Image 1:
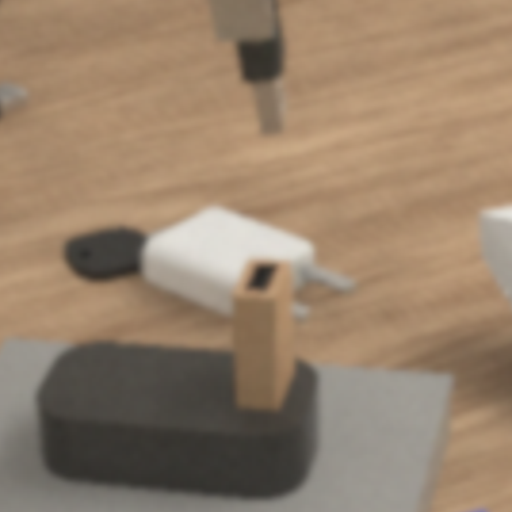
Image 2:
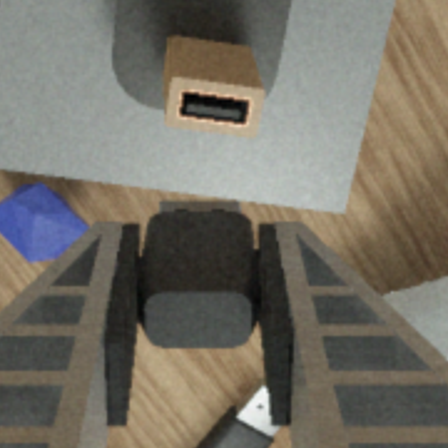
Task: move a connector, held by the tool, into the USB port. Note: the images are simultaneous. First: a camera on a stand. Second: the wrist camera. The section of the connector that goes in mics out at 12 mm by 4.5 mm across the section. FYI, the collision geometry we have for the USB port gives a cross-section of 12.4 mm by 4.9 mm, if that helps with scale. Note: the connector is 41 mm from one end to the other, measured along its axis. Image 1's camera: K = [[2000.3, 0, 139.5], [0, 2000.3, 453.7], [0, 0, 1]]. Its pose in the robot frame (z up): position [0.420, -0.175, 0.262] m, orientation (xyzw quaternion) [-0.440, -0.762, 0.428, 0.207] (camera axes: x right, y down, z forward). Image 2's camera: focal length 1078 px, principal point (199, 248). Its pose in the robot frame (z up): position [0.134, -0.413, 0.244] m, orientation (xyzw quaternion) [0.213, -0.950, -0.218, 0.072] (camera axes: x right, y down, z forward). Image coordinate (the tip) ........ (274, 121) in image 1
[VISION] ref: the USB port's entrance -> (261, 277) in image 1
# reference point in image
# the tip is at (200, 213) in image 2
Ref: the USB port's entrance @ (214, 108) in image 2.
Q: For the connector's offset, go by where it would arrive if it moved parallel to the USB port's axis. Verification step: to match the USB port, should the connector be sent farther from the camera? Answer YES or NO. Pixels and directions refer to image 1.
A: YES
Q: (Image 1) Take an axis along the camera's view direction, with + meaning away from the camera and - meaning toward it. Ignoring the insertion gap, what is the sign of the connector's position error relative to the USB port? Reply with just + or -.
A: -
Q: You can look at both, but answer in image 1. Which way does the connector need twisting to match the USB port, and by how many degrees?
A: Clockwise, 9°
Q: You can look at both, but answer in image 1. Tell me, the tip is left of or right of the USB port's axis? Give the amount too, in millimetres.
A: right, 3.4 mm
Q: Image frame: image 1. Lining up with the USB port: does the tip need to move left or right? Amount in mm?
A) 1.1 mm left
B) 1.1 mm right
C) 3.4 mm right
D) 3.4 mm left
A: D
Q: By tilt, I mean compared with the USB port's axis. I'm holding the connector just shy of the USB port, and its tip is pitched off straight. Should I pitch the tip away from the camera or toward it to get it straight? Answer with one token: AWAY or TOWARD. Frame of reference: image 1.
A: TOWARD
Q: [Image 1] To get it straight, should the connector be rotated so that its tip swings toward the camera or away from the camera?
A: Toward the camera
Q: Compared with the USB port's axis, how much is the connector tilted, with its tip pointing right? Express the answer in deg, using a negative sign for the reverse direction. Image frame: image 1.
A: 8
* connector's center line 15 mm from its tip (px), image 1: (261, 52)
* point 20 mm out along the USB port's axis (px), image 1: (259, 191)
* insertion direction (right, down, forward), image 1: [0.06, 0.83, 0.55]
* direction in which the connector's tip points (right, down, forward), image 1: [0.20, 0.80, 0.57]
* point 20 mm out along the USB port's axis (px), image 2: (221, 148)
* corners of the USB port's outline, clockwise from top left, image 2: (182, 90), (251, 99), (246, 125), (178, 116)
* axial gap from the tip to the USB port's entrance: 37.3 mm
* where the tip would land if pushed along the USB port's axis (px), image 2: (190, 128)
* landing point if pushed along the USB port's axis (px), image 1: (278, 287)
